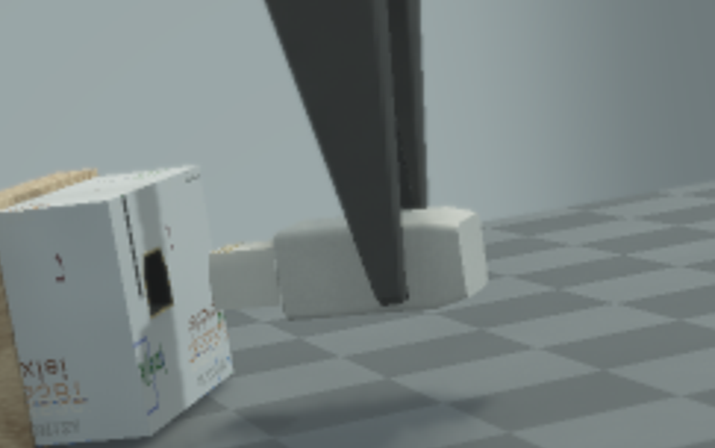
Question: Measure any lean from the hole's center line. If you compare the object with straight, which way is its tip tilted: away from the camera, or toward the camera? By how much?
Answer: Away from the camera, 7 degrees
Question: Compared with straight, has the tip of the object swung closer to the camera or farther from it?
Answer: farther
